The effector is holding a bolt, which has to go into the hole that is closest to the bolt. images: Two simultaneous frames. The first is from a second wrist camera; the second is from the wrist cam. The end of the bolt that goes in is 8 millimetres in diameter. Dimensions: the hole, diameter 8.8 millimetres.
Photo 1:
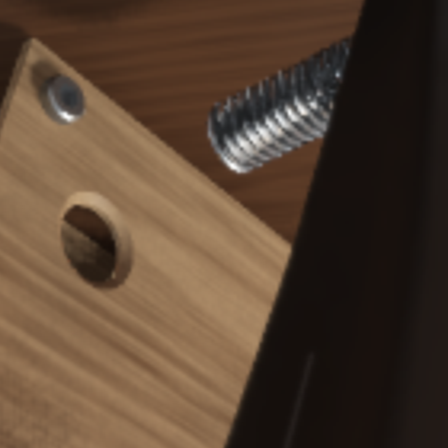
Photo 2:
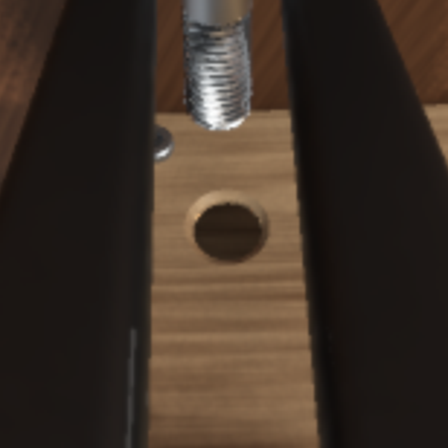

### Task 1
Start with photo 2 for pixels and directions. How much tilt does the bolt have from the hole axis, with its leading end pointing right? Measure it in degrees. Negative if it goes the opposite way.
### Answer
-3
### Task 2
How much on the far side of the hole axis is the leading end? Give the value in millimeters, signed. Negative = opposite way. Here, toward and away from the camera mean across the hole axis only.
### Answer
5
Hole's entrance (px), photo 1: [97, 239]
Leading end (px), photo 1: [229, 139]
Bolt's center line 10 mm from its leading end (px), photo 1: [307, 99]
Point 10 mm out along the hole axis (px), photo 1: [167, 206]
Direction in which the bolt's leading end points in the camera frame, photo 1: [-0.84, 0.44, 0.33]
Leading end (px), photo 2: [218, 107]
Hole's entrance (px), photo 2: [226, 226]
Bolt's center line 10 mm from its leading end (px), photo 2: [217, 49]
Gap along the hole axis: 18 mm
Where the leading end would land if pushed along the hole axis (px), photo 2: [224, 190]
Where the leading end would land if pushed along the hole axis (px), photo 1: [106, 199]
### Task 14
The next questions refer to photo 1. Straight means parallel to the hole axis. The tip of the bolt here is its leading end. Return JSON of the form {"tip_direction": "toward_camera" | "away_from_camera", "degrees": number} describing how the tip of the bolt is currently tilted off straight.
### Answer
{"tip_direction": "toward_camera", "degrees": 4}
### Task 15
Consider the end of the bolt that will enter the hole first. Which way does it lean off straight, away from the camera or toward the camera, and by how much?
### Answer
Toward the camera, 4°
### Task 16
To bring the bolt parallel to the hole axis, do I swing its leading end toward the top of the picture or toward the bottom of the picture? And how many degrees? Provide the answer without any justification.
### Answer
0°
